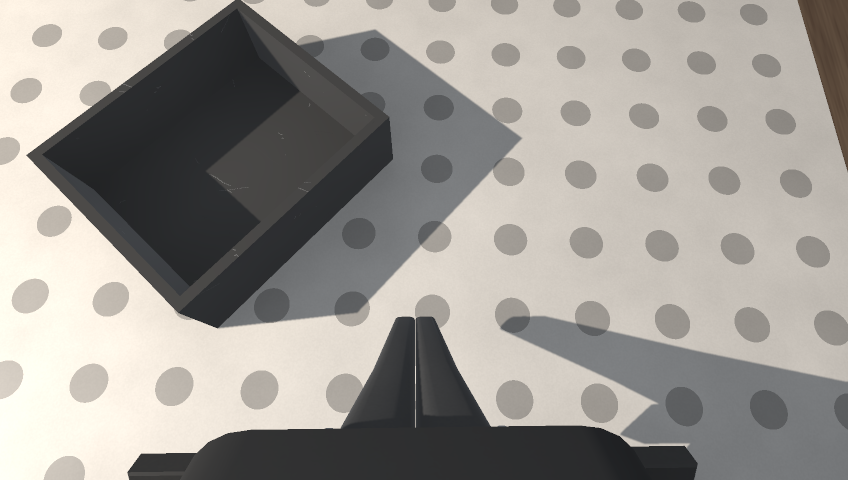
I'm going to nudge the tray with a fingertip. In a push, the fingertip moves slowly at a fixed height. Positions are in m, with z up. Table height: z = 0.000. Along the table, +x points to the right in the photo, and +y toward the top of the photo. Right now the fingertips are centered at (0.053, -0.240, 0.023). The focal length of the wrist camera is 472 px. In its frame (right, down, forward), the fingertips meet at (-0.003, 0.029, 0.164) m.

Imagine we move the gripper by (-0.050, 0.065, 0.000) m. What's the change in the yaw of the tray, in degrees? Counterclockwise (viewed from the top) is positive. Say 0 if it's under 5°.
11

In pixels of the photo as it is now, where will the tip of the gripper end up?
(287, 155)

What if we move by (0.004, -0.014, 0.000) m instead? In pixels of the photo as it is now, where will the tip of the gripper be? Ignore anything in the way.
(427, 362)

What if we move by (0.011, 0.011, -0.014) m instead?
(443, 301)
